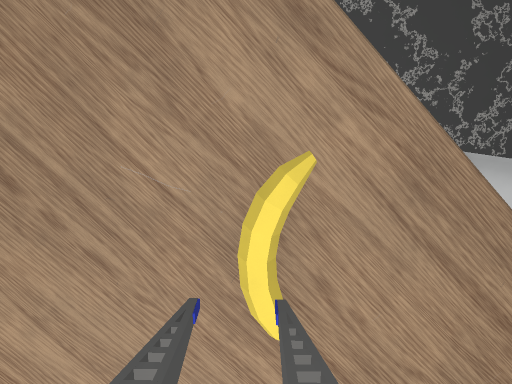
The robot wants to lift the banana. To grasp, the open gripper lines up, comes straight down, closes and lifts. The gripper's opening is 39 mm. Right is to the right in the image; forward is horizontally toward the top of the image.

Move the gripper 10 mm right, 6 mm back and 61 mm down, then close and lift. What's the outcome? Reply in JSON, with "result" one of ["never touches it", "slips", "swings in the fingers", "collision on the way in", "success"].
{"result": "never touches it"}
